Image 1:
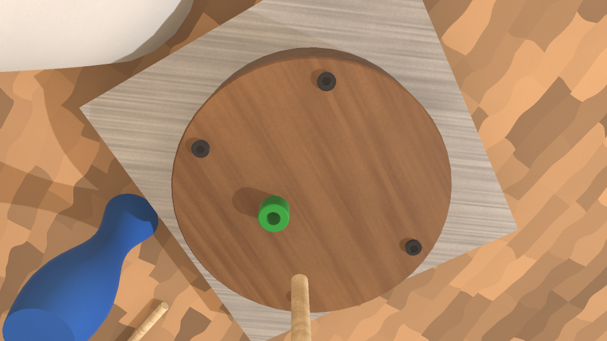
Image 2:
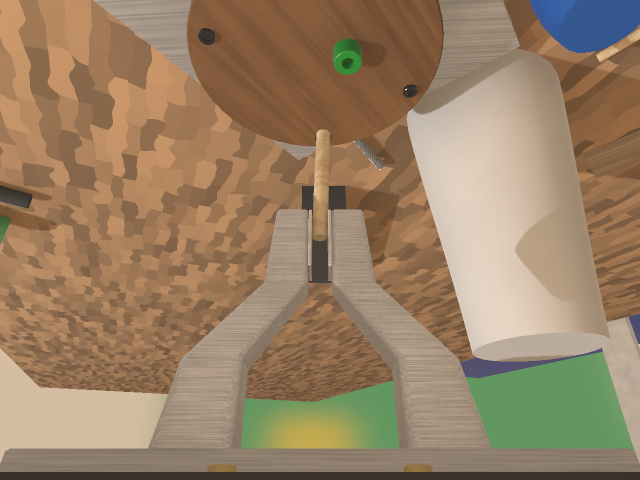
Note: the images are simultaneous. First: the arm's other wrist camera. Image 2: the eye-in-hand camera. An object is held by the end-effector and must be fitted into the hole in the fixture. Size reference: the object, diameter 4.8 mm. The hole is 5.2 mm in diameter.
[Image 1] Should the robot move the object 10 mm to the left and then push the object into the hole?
Yes. It's already straight, so go ahead.
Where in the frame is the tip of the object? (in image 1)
(299,280)
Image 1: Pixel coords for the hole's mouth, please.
(273,218)
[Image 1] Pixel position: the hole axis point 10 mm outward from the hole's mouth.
(271,232)
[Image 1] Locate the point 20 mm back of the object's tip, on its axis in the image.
(300,330)
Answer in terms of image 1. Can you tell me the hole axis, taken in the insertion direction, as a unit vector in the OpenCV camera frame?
[0.00, -0.36, 0.93]
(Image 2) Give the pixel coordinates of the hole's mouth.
(348,63)
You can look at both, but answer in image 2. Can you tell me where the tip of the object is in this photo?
(323,133)
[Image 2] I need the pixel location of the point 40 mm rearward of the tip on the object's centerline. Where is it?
(319,232)
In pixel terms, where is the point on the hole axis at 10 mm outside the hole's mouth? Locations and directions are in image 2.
(348,81)
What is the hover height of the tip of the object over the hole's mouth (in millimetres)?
36 mm
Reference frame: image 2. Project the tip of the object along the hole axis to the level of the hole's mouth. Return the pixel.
(323,64)
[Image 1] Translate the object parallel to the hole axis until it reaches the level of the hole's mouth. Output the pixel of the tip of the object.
(300,221)
